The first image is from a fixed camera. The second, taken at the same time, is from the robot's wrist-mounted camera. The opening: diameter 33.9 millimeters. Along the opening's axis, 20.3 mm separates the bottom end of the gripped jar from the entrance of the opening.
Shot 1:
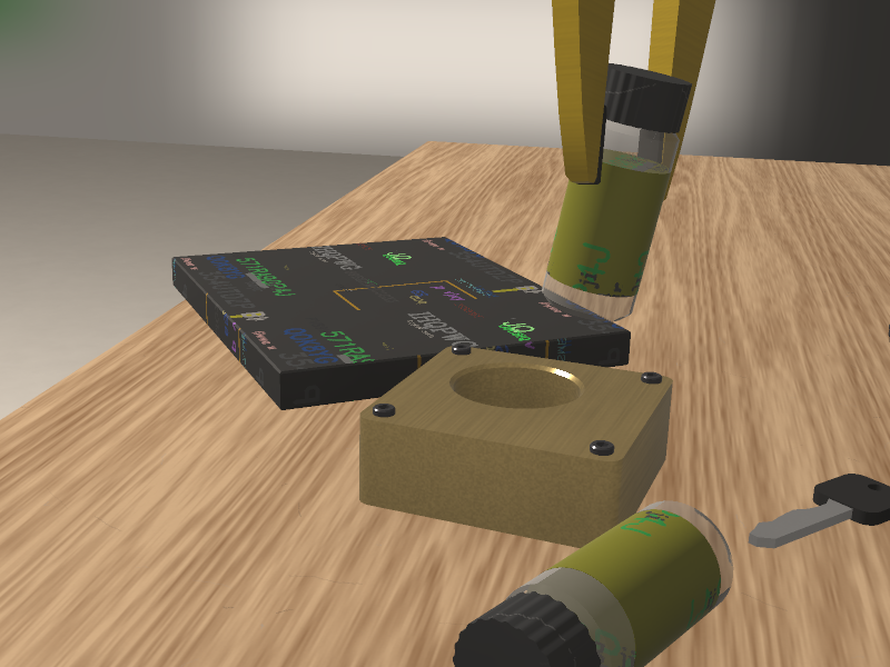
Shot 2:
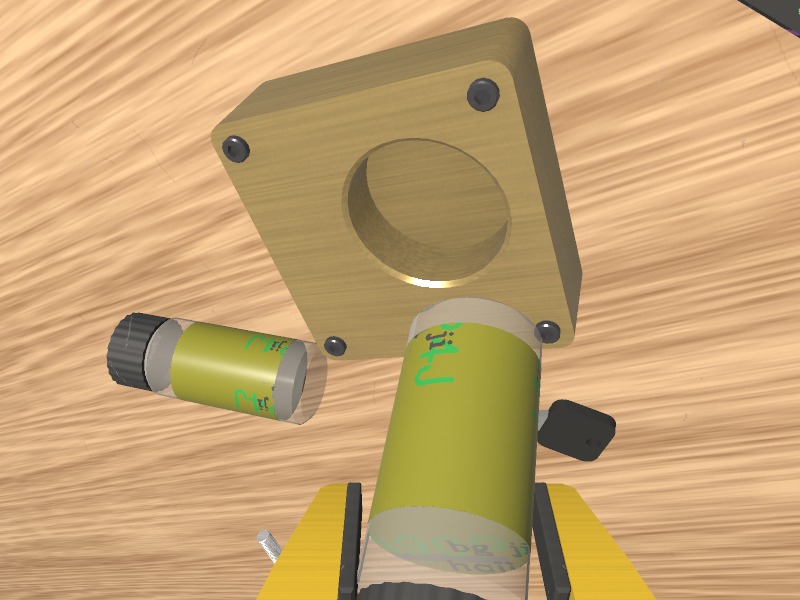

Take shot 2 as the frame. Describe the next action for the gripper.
Tilt the gripped jar's back end 7° to the left and 8° nearer to the camera, pivoting on its leading end. Move the gripped jar 17.3 mm to the left and 6.0 mm nearer to the camera. Then guide it straight in.
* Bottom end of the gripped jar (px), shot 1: (585, 307)
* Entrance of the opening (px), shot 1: (516, 384)
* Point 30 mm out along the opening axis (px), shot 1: (522, 275)
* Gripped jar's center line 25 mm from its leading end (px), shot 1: (608, 217)
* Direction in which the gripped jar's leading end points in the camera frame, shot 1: [-0.20, 0.92, 0.32]
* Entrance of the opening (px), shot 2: (424, 218)
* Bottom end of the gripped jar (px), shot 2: (476, 333)
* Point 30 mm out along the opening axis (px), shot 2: (381, 312)
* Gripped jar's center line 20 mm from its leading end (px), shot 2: (463, 425)
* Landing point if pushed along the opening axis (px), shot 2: (494, 268)
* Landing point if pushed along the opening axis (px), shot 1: (580, 379)

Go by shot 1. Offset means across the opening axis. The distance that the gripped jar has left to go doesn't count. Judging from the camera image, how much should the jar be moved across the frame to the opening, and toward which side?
16.9 mm toward the left

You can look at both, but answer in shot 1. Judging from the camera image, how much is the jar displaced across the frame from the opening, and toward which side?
16.9 mm toward the right
